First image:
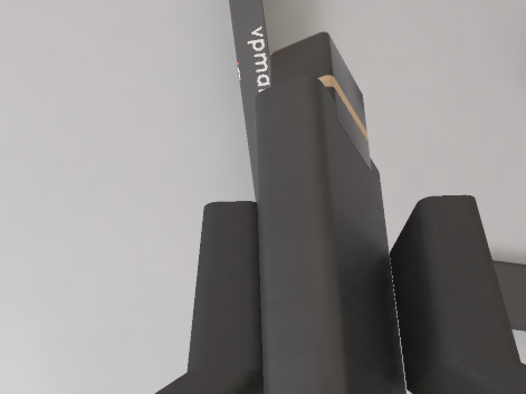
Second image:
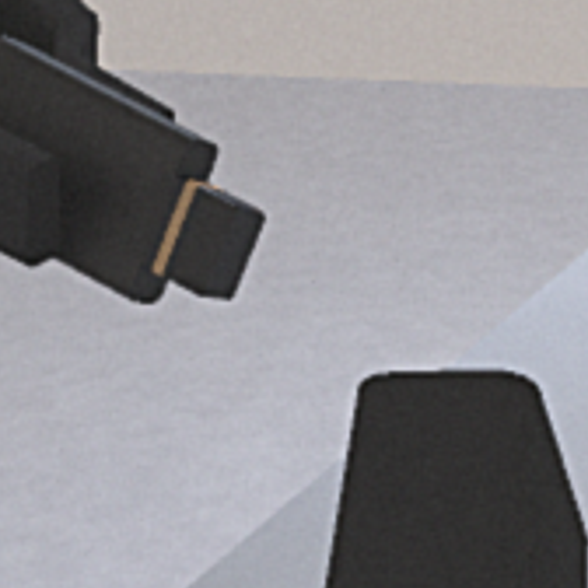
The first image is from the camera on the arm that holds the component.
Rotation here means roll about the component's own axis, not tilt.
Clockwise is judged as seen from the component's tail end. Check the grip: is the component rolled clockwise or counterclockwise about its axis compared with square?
counterclockwise

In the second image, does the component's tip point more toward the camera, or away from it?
toward

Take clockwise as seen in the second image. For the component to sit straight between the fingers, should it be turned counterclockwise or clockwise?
counterclockwise
